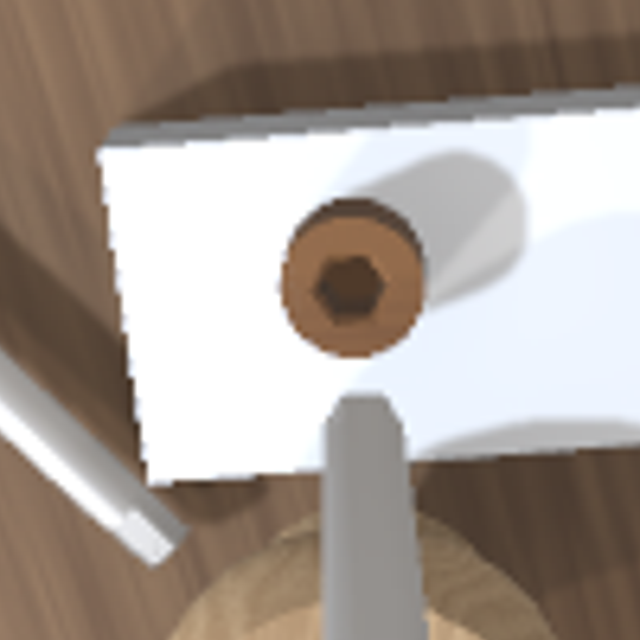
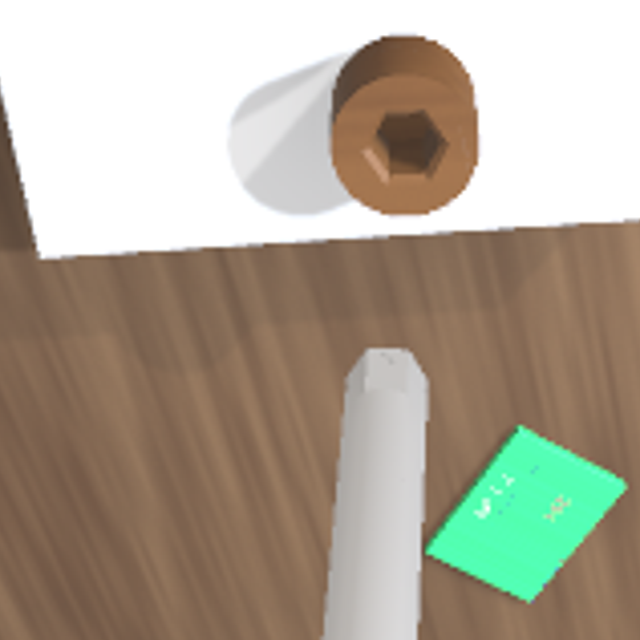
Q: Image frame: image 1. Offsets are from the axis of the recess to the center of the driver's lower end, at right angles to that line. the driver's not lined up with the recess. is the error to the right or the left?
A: to the right
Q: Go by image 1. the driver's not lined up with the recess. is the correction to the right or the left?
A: to the left
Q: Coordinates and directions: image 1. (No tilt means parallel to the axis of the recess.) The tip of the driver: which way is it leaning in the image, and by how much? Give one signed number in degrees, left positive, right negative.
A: 2.6°
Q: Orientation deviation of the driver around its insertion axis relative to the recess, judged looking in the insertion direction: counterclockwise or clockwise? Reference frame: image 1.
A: clockwise
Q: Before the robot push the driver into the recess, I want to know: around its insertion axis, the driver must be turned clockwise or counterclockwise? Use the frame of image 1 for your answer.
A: Counterclockwise
